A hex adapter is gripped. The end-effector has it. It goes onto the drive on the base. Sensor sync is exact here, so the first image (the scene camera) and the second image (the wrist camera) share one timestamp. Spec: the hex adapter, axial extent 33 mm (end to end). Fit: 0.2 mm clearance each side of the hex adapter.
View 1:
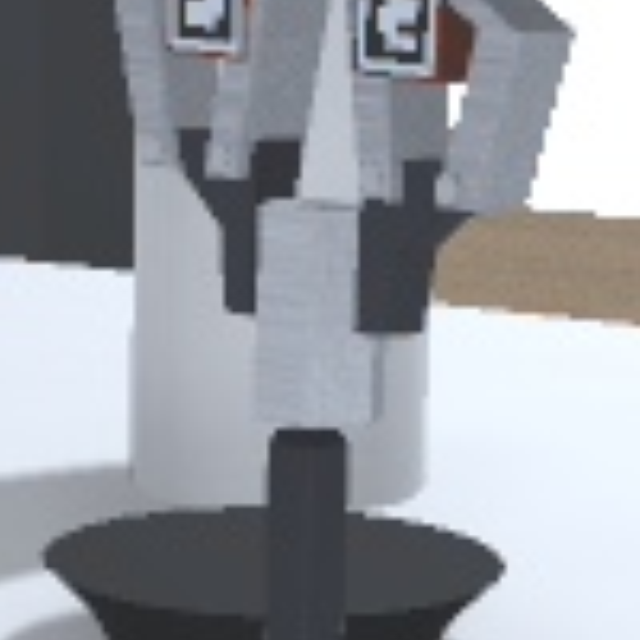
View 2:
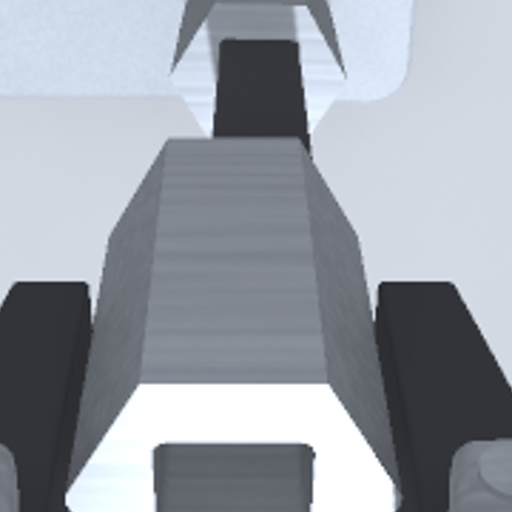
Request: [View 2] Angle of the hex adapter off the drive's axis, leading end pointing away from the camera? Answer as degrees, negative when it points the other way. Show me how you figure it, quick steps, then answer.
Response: Leading end at (233, 234)
30 mm back along its center line: (233, 467)
If it were straight, that would be at (226, 449)
The difference has a component of 19.0 px away from the camera
At about 12.05 px/mm, that's 19.0 / 12.05 = 1.6 mm
Its back end leans asin(1.6 / 30) = 3° that way, so its leading end points towards the camera
So: -3
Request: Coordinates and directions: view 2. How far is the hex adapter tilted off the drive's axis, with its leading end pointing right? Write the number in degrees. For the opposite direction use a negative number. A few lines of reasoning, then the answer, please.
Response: Leading end at (233, 234)
30 mm back along its center line: (233, 467)
If it were straight, that would be at (226, 449)
The difference has a component of 7.6 px right
At about 15.49 px/mm, that's 7.6 / 15.49 = 0.5 mm
Its back end leans asin(0.5 / 30) = 1° that way, so its leading end points left
So: -1
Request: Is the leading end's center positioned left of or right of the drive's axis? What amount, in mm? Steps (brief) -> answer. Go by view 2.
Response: Leading end at (233, 234), drive at (260, 230)
Gap along the axis ≈ 2.1 mm
Pushed straight on, it lands at (233, 223)
Its miss has a component of 26.6 px left
Scale that way ≈ 11.27 px/mm
Offset = 26.6 / 11.27 = 2.4 mm
So: 2.4 mm left
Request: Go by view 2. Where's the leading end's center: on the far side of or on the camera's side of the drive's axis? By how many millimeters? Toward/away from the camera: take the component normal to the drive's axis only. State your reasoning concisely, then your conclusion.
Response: View 2: leading end at (233, 234), drive at (260, 230)
View 1: leading end at (317, 418), drive at (308, 428)
Let g be the gap along the axis, d the offset away from view 2's camera, and s the offset to the right in view 2
s ≈ -2.4 mm
In view 2 it looks 0.3 mm out along the axis: 0.45 g + 0.89 d + 0.02 s = 0.3
In view 1 it looks 1.7 mm out along the axis: 0.98 g + 0.15 d + 0.14 s = 1.7
Solving: g = 2.2 mm, d = -0.7 mm
So: 0.7 mm to the camera's side
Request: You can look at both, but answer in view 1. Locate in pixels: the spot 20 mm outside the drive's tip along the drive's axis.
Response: (311, 303)
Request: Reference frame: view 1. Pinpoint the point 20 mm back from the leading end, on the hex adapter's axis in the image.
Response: (323, 291)
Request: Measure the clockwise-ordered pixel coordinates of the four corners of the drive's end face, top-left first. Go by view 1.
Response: (273, 428), (307, 421), (343, 429), (309, 436)
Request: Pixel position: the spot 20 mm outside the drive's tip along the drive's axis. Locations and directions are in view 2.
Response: (261, 354)
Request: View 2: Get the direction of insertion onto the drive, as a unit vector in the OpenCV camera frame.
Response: [0.02, -0.53, 0.85]
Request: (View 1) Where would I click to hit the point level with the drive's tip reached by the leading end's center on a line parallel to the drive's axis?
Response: (316, 431)
